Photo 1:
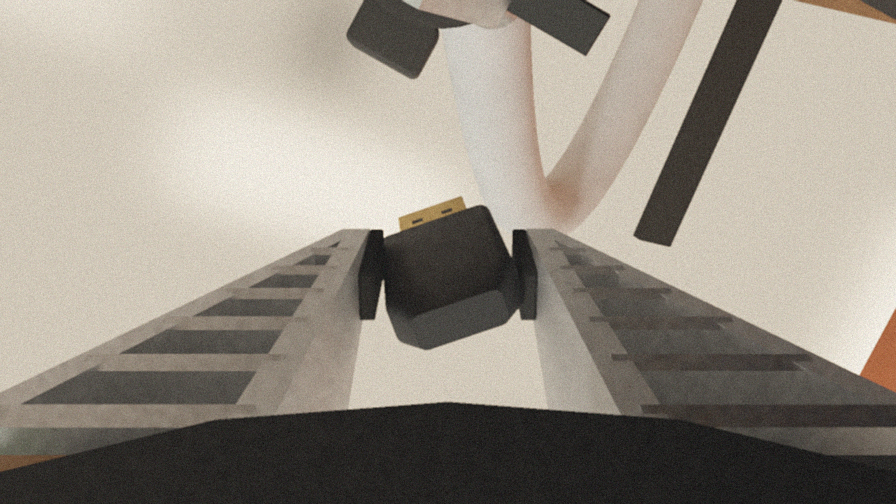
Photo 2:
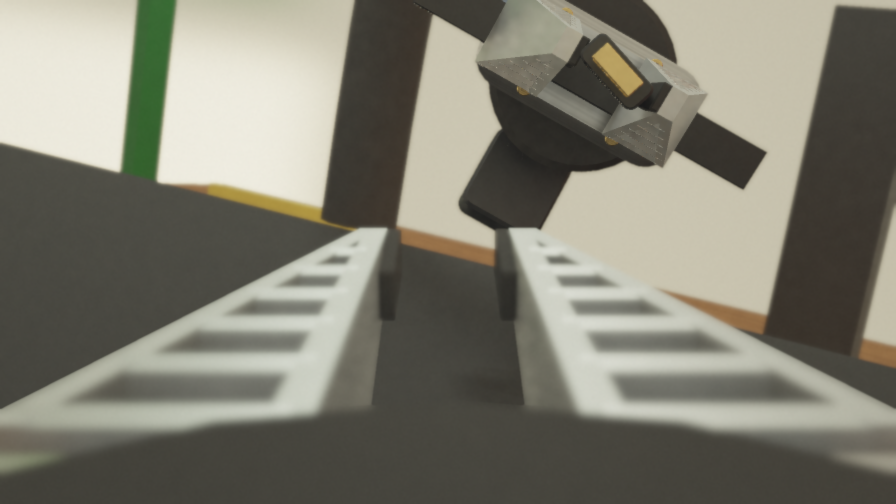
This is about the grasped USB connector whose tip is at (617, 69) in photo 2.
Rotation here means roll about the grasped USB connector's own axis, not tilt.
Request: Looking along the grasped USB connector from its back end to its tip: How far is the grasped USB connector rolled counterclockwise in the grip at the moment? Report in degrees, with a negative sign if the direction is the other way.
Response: 18

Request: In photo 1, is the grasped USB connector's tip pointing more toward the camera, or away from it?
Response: away

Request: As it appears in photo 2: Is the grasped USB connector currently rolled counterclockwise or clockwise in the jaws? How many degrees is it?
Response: 18 degrees clockwise

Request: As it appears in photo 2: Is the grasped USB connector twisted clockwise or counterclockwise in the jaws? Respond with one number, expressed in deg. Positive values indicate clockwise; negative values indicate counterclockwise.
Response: 18

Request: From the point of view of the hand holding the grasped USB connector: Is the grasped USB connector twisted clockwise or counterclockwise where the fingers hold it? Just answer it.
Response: counterclockwise
